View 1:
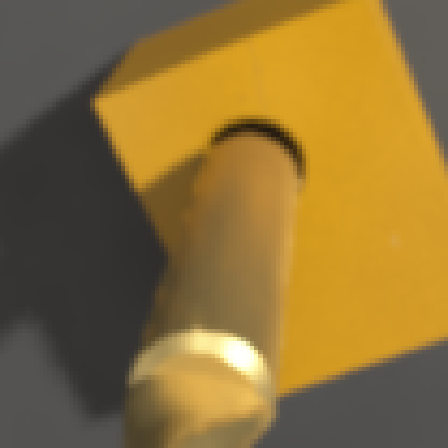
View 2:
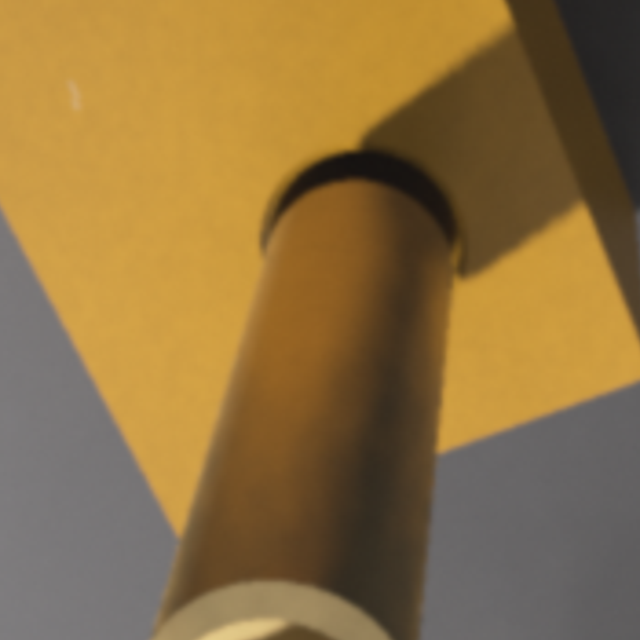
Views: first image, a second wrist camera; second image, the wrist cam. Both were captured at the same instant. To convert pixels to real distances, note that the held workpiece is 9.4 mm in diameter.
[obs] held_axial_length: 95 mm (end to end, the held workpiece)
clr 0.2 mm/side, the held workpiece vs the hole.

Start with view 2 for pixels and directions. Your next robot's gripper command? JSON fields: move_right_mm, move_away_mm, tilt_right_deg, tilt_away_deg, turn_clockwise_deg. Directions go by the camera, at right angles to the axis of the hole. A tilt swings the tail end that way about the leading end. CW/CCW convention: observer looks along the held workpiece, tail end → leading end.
{"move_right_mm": 0.0, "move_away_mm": 0.0, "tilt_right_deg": 0, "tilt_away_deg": 0, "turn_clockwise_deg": 0}
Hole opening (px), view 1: [251, 168]
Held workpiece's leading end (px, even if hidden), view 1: [249, 178]
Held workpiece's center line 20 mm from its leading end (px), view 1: [230, 262]
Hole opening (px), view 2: [364, 245]
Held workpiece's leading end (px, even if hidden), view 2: [360, 266]
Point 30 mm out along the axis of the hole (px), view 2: [313, 509]
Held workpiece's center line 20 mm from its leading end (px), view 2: [328, 435]
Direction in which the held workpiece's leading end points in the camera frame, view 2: [0.00, -0.53, 0.85]
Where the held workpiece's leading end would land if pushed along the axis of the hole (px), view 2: [364, 245]
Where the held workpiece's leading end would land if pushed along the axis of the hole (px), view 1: [251, 168]
